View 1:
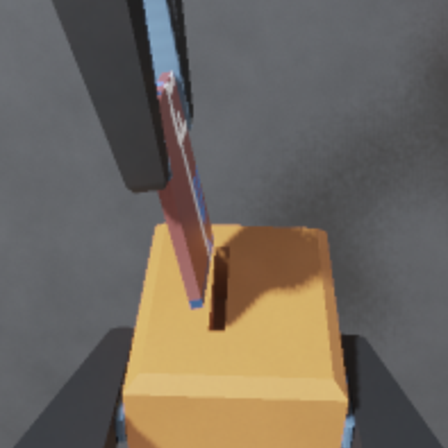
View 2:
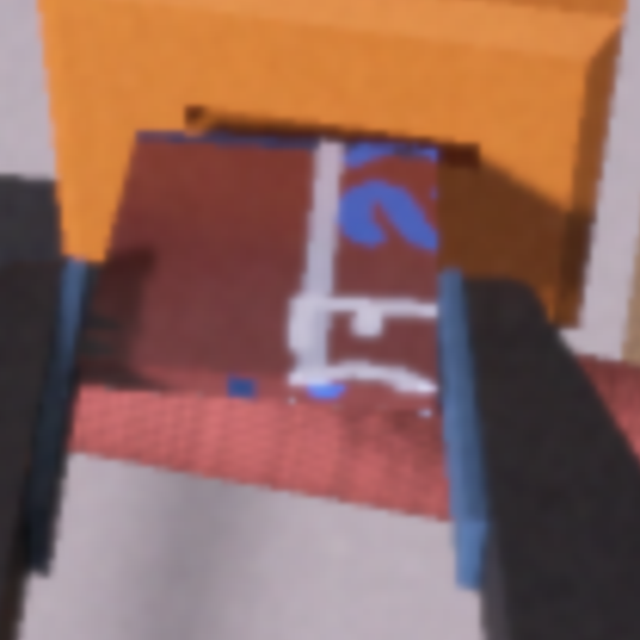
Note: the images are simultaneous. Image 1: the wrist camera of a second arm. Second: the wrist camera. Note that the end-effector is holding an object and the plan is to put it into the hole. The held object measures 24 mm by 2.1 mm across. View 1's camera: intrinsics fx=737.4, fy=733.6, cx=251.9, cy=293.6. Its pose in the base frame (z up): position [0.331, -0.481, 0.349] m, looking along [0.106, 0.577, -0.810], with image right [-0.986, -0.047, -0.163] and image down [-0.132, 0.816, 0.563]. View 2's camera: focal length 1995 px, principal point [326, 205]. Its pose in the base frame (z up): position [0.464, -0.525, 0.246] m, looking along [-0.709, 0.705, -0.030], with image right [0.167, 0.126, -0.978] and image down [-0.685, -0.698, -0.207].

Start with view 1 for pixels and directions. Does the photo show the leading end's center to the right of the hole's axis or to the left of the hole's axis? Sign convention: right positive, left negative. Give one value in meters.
-0.0028

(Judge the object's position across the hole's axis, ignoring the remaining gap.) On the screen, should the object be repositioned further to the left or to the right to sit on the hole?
It should be repositioned further to the right.

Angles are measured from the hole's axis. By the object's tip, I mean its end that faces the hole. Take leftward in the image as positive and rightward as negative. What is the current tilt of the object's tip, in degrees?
-13°

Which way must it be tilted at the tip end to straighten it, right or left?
left

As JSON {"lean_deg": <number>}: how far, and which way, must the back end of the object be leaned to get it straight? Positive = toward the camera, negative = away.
{"lean_deg": 8}

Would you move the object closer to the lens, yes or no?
No

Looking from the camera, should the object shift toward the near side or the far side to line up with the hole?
Far side
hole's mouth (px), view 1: [219, 286]
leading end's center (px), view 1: [203, 272]
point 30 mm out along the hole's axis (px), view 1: [221, 134]
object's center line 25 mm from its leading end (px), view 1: [168, 136]
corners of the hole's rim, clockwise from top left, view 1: [215, 246], [229, 247], [225, 331], [208, 331]
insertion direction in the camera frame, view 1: [-0.04, 0.78, 0.63]
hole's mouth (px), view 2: [331, 137]
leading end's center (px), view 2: [286, 149]
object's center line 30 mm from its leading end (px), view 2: [258, 371]
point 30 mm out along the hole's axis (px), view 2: [254, 415]
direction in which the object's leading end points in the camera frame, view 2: [0.05, -0.52, 0.85]
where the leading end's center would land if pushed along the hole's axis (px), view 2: [298, 108]
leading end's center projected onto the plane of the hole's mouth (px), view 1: [203, 295]
